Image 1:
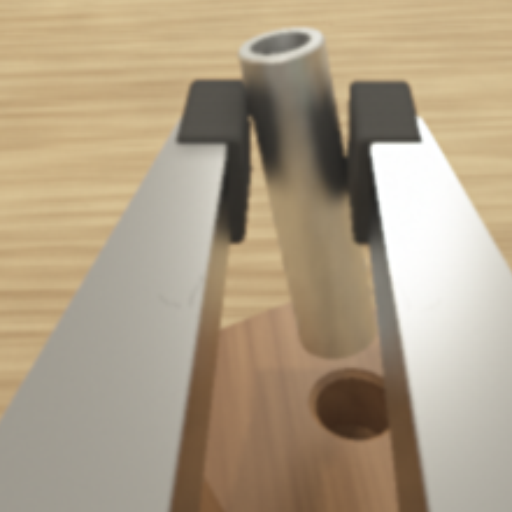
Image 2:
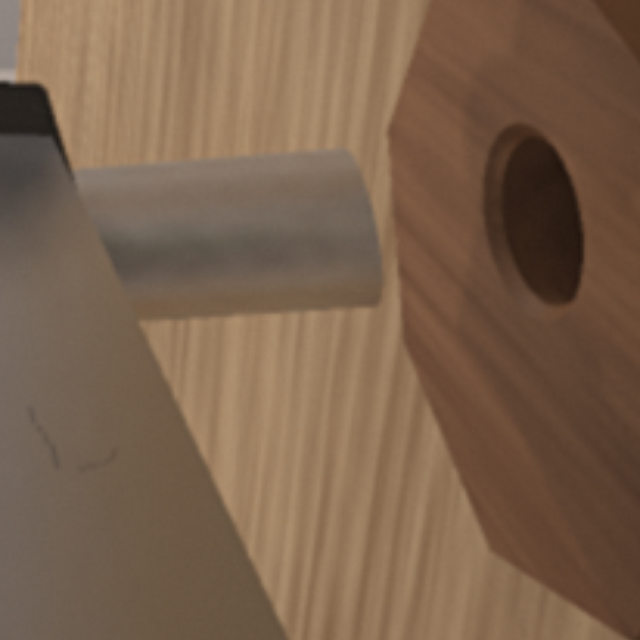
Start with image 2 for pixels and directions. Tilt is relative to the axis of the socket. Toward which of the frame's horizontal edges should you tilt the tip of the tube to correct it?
Toward the bottom edge

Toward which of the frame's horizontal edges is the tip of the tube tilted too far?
Toward the top edge

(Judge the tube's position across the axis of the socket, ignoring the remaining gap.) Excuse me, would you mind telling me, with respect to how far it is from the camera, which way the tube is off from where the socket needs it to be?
Too far from the camera

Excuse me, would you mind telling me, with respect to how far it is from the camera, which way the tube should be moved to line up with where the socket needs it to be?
Nearer the camera

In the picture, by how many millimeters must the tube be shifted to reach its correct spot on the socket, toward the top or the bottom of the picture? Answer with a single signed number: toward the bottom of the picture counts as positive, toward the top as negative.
-1.0 mm

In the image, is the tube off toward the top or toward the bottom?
Bottom

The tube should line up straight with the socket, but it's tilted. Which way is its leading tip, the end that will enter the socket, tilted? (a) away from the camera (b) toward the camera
b

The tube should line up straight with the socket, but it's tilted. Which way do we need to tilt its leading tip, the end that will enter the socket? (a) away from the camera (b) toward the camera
a

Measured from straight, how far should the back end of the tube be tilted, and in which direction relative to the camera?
9°, toward the camera
